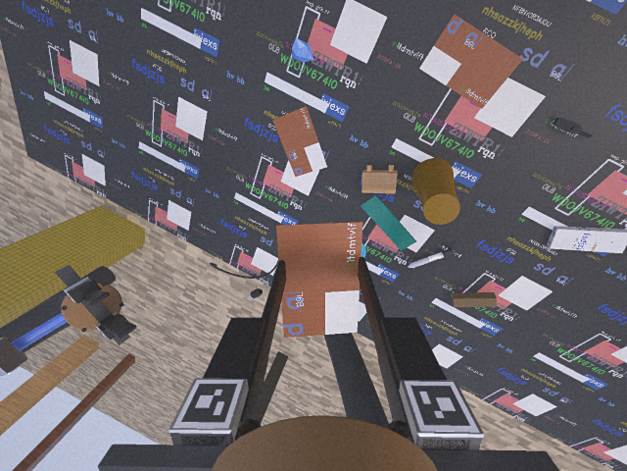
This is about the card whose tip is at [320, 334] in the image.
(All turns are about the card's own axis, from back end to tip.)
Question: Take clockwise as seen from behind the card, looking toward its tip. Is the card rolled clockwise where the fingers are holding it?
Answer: no
